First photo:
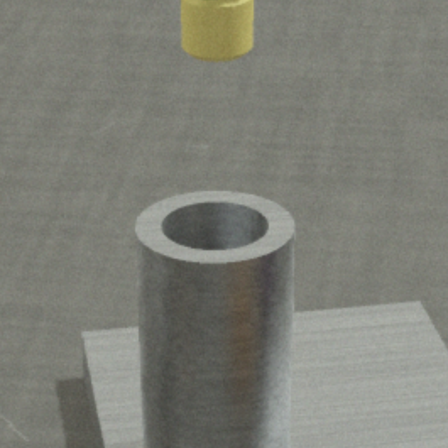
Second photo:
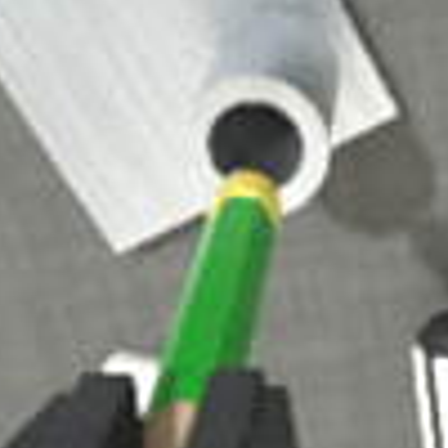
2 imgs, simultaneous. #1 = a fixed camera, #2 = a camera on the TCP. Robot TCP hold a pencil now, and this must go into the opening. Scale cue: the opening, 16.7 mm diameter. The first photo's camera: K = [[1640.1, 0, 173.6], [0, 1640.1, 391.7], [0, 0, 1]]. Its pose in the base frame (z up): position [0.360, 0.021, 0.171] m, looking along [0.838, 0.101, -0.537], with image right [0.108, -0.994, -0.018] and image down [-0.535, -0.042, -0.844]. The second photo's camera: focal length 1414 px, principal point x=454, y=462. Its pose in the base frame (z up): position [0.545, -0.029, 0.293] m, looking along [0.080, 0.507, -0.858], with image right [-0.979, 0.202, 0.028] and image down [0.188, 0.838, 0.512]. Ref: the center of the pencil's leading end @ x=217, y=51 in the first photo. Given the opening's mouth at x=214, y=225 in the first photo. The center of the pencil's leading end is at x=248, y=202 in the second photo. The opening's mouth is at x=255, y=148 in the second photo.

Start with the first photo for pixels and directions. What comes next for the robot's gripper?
It's lined up and straight, so push it straight in.
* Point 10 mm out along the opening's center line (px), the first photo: x=214, y=166
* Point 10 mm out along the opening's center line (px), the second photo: x=250, y=167
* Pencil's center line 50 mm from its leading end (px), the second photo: x=208, y=345
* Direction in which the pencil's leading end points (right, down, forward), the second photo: [-0.03, -0.51, 0.86]
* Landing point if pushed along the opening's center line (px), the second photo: x=264, y=142
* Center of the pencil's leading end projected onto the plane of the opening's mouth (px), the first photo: x=218, y=230
